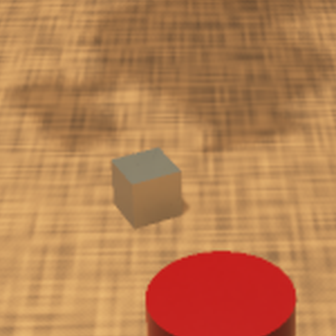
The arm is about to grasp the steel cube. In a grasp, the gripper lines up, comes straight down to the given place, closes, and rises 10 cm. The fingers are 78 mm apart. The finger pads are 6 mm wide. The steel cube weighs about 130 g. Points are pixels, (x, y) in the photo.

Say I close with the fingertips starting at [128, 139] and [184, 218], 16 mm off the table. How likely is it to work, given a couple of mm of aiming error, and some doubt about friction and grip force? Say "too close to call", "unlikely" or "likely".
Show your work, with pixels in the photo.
Way in: clear.
The fingers overlap it by 9 mm from their tips.
Width at the pads: 25 mm
Once gripped, the pads press on it about 5° from head-on.
Weight: about 130 g
Center of mass: [146, 187], 5 mm horizontally from the middle of where it's gripped
The pads can hold that.
Answer: likely
